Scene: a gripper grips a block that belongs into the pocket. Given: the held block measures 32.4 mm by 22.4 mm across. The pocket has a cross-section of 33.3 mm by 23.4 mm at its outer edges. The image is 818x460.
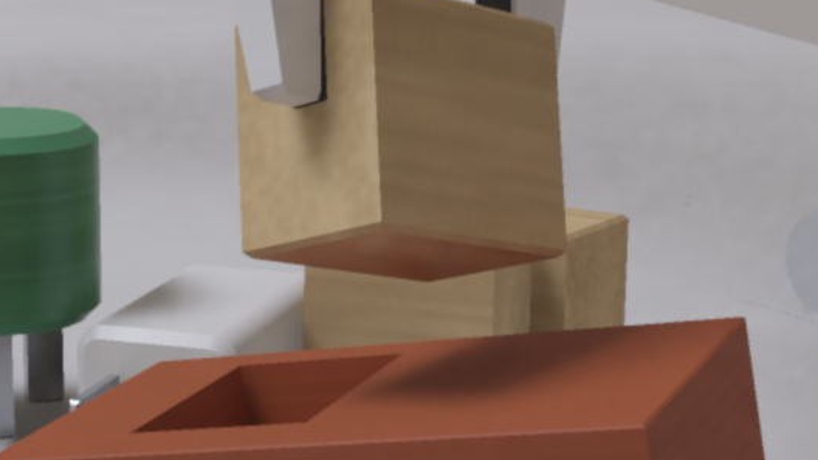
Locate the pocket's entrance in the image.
(270,392)

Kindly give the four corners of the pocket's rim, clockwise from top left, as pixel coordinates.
(128,433), (239,365), (403,353), (306,422)

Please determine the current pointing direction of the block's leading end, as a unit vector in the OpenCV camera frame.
[0.02, 0.99, -0.17]

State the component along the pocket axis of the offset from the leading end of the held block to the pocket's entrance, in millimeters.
15.5

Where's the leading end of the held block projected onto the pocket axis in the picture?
(249,271)

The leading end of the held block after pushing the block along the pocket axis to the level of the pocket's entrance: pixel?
(426,384)

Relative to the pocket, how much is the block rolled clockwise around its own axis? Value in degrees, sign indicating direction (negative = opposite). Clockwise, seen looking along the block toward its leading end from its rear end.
21

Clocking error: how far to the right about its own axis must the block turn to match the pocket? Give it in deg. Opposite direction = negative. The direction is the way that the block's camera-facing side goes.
21

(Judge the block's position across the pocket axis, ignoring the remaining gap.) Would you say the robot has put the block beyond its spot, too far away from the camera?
No

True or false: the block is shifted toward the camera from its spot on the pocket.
True

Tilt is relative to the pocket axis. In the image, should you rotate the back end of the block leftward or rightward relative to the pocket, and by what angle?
Leftward, 7°

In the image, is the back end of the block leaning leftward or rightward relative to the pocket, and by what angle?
Rightward, 7°

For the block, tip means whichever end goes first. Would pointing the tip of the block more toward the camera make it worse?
Yes

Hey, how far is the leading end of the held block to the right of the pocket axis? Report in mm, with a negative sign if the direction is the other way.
18.9

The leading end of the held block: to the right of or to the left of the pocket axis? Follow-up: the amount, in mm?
18.9 mm right

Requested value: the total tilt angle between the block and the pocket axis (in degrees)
20
